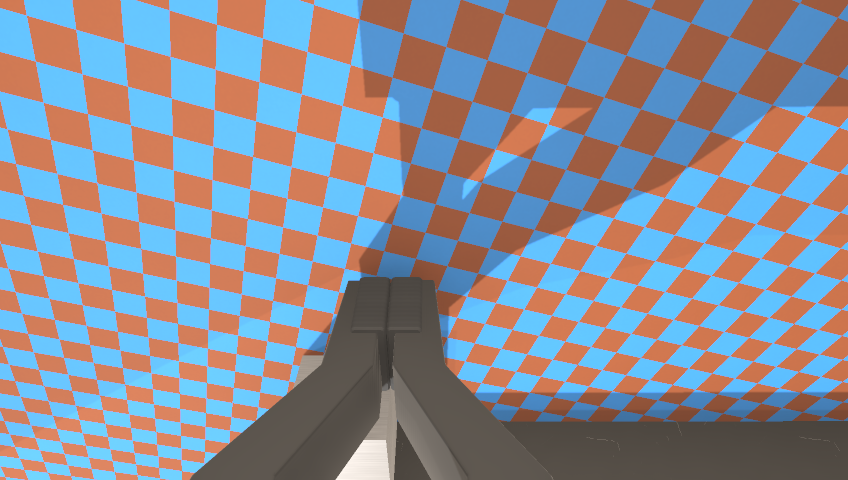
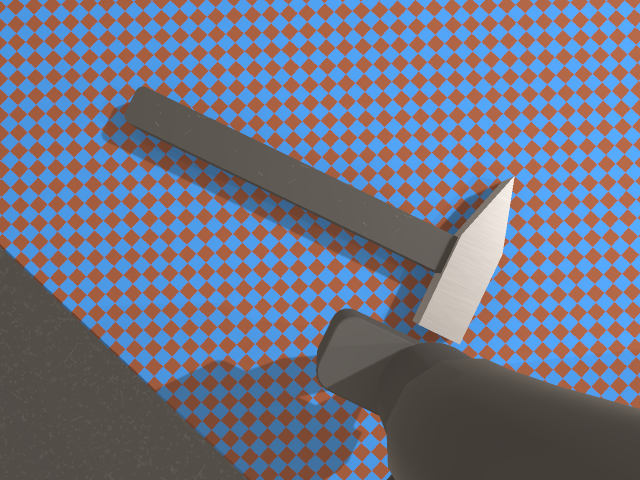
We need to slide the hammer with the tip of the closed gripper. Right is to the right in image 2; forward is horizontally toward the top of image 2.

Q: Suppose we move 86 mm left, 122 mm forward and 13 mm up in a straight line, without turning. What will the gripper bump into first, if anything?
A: The hammer
